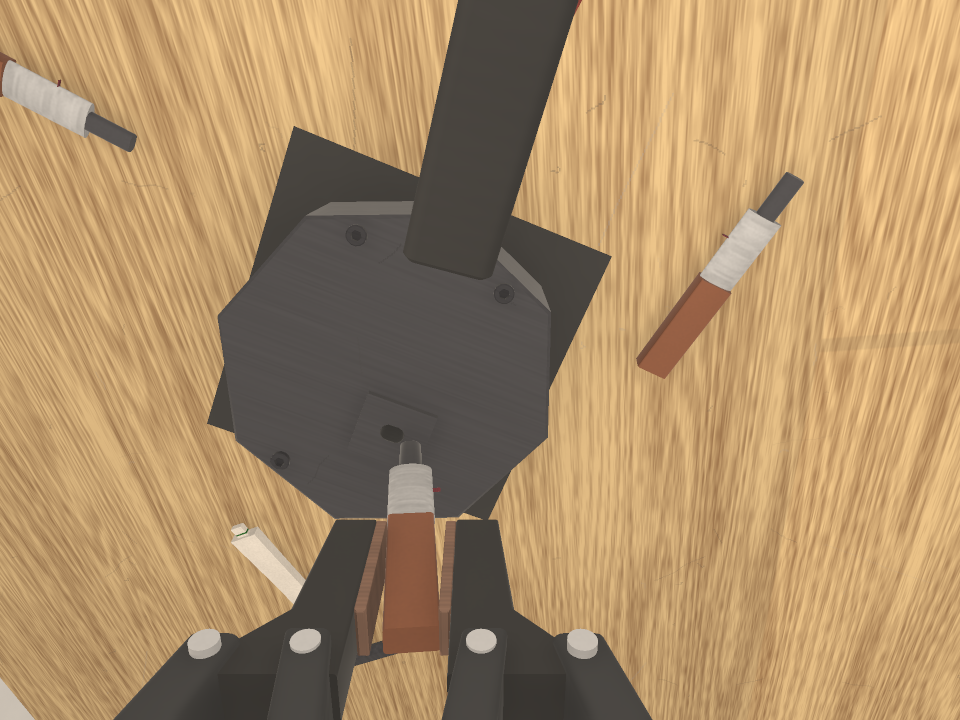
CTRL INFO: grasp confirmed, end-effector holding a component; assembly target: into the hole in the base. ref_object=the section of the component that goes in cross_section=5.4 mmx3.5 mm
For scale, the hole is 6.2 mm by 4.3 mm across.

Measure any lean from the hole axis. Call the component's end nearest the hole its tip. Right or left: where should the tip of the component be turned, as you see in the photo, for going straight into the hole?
right
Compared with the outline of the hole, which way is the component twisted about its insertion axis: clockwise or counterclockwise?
It's twisted counterclockwise.
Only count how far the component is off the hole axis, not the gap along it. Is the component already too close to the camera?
No
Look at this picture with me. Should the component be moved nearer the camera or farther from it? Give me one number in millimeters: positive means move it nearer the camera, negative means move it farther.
+2 mm
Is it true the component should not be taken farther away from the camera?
Yes
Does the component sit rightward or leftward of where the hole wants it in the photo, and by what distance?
Rightward, 5 mm
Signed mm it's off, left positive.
-5 mm
